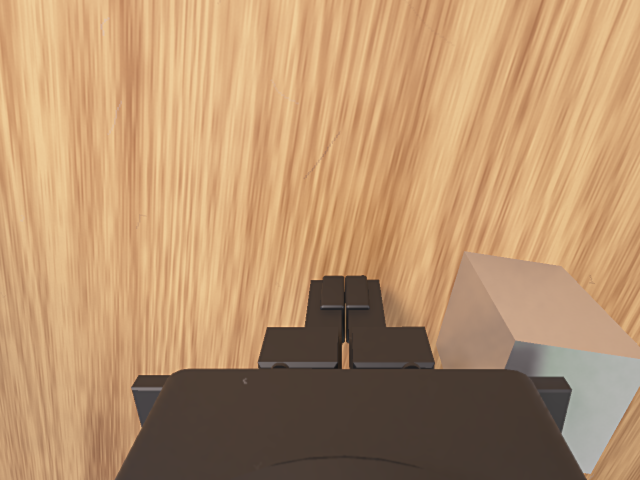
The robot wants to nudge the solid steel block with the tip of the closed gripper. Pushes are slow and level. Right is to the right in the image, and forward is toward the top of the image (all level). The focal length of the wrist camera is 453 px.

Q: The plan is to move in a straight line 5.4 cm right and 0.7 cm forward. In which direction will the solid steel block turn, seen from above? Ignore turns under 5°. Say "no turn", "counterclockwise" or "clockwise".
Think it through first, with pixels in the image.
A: The push goes from (345, 292) to (486, 279).
In the image, it goes mostly right.
The center of mass is at (520, 350). Projected to the push's height, it's at (499, 314).
The push's line passes above the center of mass.
Pushing right, above the center of mass, turns it clockwise.
Answer: clockwise
